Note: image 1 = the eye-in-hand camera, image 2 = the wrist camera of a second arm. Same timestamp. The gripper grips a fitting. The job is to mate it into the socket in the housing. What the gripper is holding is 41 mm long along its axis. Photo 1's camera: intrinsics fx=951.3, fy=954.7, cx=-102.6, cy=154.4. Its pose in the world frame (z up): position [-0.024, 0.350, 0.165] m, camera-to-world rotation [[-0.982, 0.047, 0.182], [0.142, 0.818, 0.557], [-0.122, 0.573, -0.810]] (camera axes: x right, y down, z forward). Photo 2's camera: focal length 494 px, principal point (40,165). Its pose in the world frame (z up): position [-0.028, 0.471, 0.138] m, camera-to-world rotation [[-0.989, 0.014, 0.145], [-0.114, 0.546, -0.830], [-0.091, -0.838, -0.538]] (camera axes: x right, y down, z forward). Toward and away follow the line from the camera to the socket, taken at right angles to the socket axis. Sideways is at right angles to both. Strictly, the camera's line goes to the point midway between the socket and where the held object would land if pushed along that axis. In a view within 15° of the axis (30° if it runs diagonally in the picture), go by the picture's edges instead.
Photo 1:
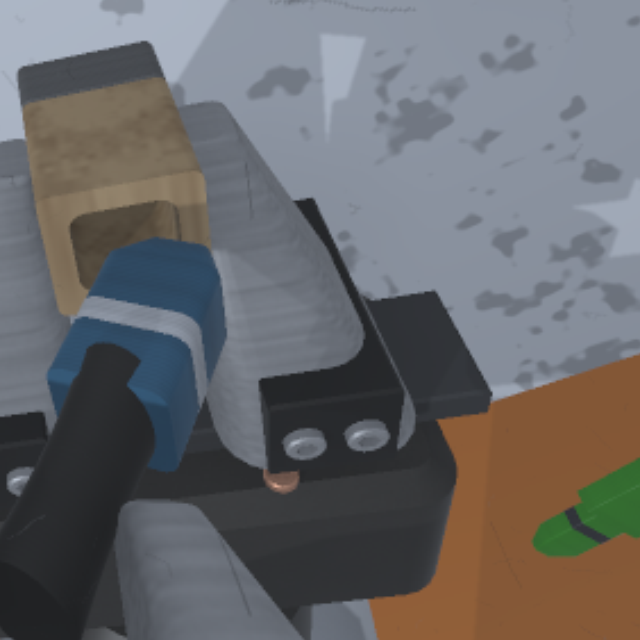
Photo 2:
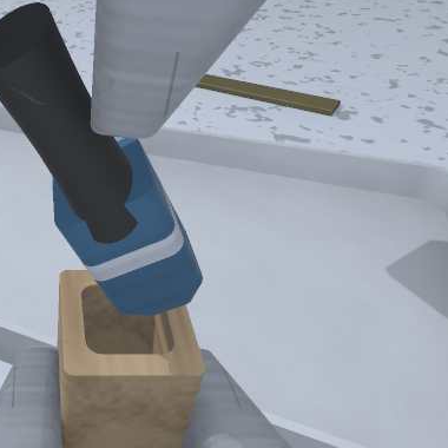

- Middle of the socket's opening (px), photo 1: (127,247)
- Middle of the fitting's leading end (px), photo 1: (181,263)
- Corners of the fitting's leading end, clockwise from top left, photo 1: (147,235), (210,245), (215,291), (154,280)
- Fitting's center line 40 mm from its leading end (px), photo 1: (32,598)
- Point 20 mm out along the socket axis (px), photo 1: (162,384)
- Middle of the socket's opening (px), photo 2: (125,317)
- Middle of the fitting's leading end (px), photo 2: (164,290)
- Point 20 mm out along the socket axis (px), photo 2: (141,206)
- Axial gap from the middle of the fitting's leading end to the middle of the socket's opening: 4.7 mm
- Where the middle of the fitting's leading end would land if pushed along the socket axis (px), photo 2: (160,313)
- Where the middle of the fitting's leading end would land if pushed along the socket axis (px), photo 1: (172,235)

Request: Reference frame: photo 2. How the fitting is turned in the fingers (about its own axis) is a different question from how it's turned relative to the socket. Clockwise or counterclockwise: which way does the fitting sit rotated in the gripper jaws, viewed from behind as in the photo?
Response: Counterclockwise

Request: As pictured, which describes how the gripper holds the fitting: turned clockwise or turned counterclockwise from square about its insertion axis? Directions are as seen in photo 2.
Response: It's held turned counterclockwise from square.

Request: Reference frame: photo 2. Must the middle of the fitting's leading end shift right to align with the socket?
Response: No

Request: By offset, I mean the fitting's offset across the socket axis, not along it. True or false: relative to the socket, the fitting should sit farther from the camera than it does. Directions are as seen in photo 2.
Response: False

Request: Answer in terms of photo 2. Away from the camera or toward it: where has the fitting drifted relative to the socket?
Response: Away from it

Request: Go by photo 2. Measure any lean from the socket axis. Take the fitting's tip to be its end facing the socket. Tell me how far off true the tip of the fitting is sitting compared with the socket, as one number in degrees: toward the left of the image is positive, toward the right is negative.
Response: -27°

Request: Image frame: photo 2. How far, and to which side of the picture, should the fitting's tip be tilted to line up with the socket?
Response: 27° to the left

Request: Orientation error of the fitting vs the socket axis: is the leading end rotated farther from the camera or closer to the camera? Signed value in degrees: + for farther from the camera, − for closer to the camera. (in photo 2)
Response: 10

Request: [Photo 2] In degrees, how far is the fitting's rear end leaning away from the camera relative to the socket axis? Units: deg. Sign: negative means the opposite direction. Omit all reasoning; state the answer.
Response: -10

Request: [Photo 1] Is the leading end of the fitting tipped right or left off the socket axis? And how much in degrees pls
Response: Right, 29 degrees
